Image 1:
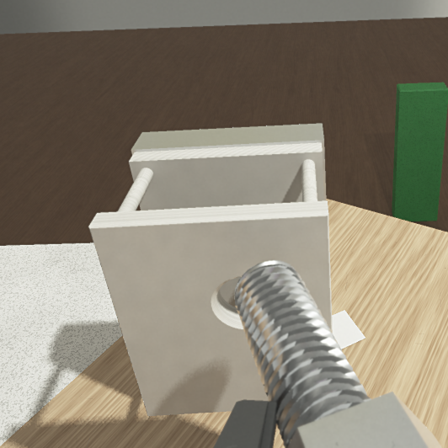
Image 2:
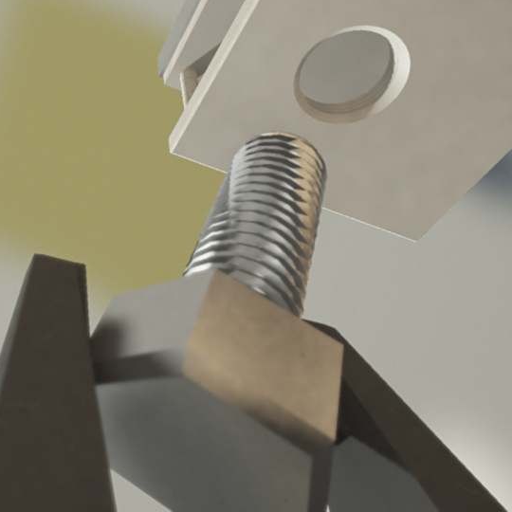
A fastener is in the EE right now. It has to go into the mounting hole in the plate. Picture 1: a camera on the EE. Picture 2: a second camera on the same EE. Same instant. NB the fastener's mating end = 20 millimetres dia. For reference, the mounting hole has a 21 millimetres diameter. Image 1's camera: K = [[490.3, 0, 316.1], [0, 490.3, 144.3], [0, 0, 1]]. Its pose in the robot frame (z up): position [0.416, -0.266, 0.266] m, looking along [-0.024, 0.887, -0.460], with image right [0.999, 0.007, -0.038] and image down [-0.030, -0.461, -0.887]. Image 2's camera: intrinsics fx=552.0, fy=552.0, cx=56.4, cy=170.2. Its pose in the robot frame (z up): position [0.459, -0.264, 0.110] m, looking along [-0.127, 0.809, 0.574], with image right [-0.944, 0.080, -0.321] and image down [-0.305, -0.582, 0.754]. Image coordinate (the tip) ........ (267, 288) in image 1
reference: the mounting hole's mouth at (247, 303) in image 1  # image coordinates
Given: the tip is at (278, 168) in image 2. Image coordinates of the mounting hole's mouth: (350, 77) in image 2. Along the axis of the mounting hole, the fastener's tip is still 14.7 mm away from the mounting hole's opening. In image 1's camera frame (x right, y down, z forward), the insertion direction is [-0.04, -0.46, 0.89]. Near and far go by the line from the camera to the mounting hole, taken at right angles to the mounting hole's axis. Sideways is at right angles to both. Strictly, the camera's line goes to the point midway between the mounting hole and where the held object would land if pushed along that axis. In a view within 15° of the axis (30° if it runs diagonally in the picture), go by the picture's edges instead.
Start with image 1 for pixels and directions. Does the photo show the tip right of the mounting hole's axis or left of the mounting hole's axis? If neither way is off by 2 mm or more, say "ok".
right
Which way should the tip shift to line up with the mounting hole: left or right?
left
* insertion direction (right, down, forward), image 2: [0.12, -0.57, 0.81]
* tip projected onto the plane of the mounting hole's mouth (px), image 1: (269, 254)
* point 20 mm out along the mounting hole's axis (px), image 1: (241, 354)
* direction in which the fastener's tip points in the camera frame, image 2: [0.45, -0.50, 0.74]
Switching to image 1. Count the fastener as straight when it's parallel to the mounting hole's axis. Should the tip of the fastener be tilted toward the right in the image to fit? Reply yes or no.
yes
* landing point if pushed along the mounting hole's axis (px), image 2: (266, 134)
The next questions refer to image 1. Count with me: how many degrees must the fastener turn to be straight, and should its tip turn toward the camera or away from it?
9 degrees, toward the camera.
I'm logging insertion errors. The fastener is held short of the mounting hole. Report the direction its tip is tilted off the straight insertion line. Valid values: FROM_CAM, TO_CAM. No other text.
FROM_CAM
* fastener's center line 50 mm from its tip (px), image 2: (230, 327)
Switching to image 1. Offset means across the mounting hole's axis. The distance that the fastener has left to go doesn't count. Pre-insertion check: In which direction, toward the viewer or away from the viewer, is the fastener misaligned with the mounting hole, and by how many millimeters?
Toward the viewer, 21.4 mm
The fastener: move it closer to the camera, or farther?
Farther
